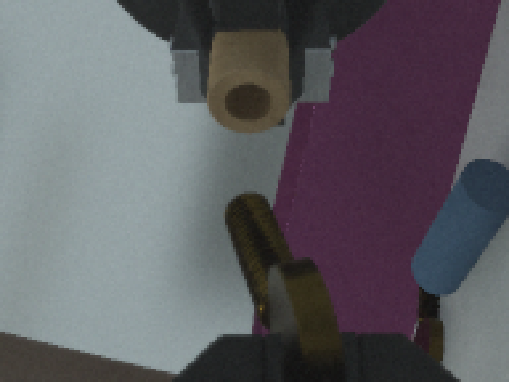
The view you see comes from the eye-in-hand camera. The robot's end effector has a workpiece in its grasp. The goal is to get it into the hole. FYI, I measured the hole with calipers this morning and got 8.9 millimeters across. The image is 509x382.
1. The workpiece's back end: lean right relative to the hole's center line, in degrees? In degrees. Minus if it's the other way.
15
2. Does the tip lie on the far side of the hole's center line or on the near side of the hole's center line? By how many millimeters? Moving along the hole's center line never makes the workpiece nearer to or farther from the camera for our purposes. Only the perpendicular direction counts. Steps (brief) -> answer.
Tip at (246, 211), hole at (248, 102)
Gap along the axis ≈ 22.9 mm
Pushed straight in, it lands at (249, 119)
Its miss has a component of 17.3 px to the far side
Scale that way ≈ 4.15 px/mm
Offset = 17.3 / 4.15 = 4.2 mm
Answer: 4.2 mm to the far side
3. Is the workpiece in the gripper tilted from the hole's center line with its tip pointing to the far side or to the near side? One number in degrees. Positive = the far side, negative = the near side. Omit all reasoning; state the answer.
11
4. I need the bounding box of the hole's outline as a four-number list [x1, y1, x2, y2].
[224, 83, 272, 121]
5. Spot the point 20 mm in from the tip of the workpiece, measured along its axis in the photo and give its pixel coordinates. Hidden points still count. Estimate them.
(280, 295)
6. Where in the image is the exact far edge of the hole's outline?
(248, 121)
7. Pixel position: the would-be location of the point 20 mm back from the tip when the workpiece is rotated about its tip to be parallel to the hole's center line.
(243, 317)
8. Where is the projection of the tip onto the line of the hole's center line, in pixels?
(245, 192)
